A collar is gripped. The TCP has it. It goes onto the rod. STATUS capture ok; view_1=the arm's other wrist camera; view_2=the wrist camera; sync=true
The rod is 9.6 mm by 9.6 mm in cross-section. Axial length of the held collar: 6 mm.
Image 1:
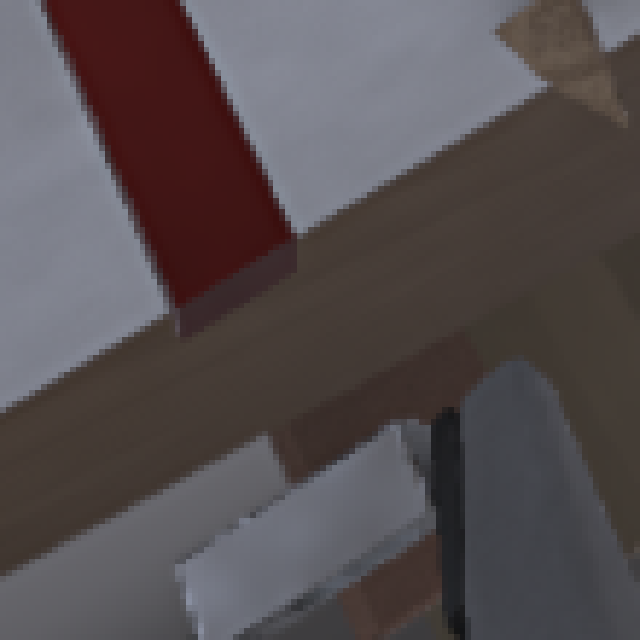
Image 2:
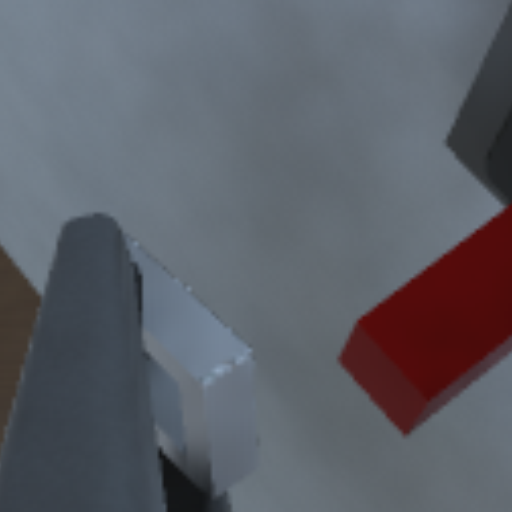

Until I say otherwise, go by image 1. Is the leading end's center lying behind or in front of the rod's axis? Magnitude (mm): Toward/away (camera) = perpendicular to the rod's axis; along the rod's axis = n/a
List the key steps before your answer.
Image 1: leading end at [316, 489], rod at [238, 290]
Image 2: leading end at [192, 350], rod at [381, 380]
Let g be the gap along the axis, d the offset away from image 1's camera, and s the offset to the right in image 1
s ≈ -0.8 mm
In image 1 it looks 14.2 mm out along the axis: 0.98 g + 0.21 d = 14.2
In image 2 it looks -12.6 mm across the axis (down is positive): -0.97 d + 0.24 s = -12.6
Solving: g = 11.7 mm, d = 12.8 mm
=> behind, 12.8 mm
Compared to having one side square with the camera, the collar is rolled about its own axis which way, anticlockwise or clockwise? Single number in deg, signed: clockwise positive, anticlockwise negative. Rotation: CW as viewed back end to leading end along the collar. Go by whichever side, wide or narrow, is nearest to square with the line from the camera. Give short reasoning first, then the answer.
Across its leading end, its midline runs from [209, 558] to [422, 421]
Square to the camera, that would run from [203, 558] to [425, 423]
So it's rolled about 13° anticlockwise
=> -13
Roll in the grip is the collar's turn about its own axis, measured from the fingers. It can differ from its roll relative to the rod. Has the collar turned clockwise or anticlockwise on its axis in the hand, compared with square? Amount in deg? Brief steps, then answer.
Across its leading end, its midline runs from [209, 558] to [422, 421]
Square in the fingers, that would run from [218, 556] to [415, 422]
So it's rolled about 12° clockwise
=> clockwise, 12°
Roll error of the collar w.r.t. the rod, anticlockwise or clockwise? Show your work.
Across its leading end, its midline runs from [209, 558] to [422, 421]
Matched to the rod, that would run from [202, 557] to [424, 425]
So it's rolled about 17° anticlockwise
=> anticlockwise
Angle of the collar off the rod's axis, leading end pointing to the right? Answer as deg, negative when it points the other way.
3
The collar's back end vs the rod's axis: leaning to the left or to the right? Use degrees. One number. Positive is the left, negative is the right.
3
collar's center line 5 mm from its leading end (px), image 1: [346, 565]
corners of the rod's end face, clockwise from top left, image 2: [356, 321], [428, 402], [405, 437], [337, 360]
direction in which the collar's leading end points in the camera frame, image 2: [0.79, -0.52, 0.33]
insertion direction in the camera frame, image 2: [0.78, -0.55, 0.29]
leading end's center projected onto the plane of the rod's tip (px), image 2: [289, 279]
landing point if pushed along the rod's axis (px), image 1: [245, 331]
